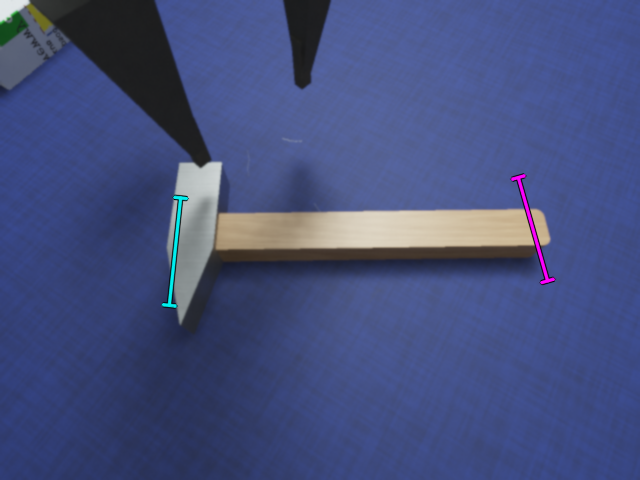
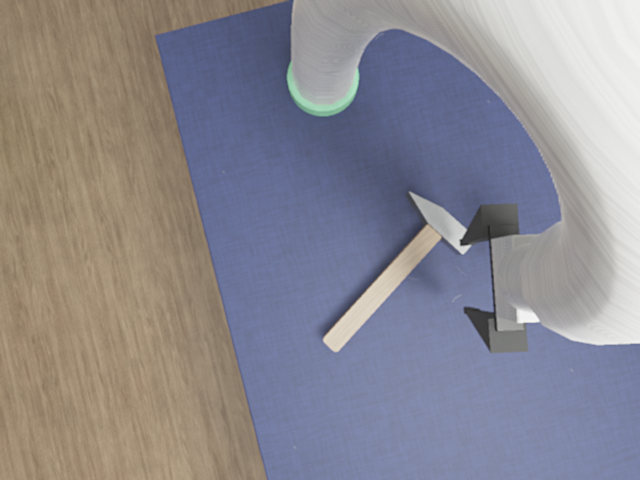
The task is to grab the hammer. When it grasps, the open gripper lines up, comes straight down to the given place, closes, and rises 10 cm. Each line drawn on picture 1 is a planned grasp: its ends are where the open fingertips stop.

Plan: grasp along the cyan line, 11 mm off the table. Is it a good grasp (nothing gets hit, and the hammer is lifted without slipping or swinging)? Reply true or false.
false
